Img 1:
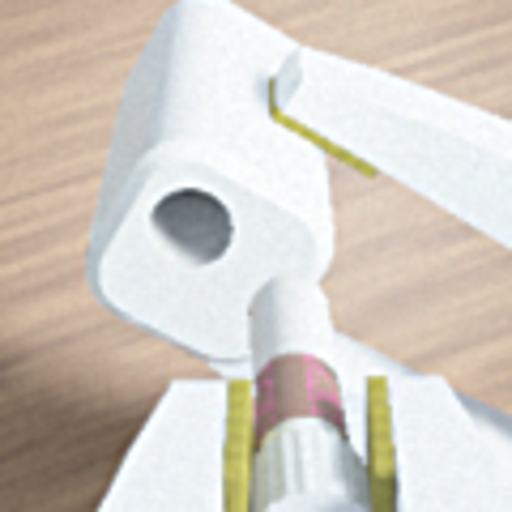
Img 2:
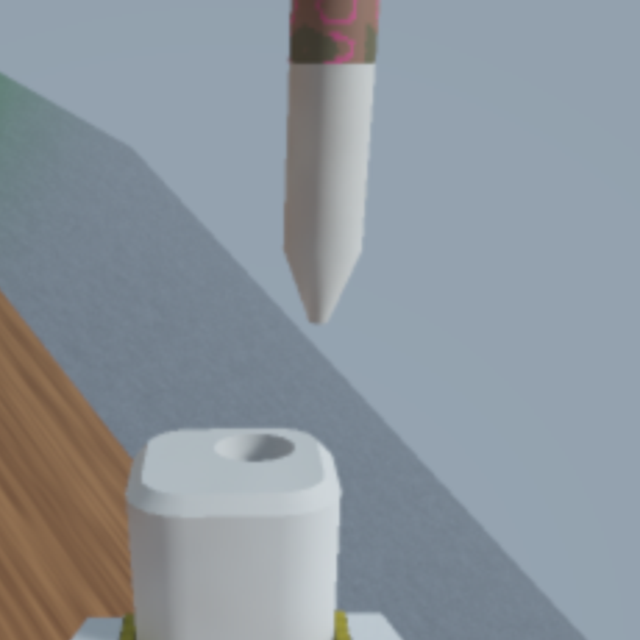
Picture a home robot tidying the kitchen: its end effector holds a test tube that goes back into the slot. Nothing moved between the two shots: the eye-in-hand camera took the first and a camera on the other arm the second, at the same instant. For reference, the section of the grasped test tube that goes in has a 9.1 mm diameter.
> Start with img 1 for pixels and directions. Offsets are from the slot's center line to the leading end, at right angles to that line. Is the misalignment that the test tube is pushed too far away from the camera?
No

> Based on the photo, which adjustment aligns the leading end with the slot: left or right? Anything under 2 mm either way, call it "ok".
Left

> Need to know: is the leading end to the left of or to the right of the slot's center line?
Right
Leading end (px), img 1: (284, 280)
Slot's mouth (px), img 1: (190, 228)
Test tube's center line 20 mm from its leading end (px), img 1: (293, 360)
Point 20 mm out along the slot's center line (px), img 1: (184, 296)
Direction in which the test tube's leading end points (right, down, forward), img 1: [-0.05, -0.53, 0.85]
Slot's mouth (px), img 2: (255, 447)
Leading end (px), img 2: (318, 321)
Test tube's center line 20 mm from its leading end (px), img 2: (328, 133)
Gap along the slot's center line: 18.9 mm
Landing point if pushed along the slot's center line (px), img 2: (313, 470)
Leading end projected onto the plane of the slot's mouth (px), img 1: (281, 218)

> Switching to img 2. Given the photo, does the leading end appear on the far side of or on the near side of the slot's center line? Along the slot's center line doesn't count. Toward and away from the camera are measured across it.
Near side
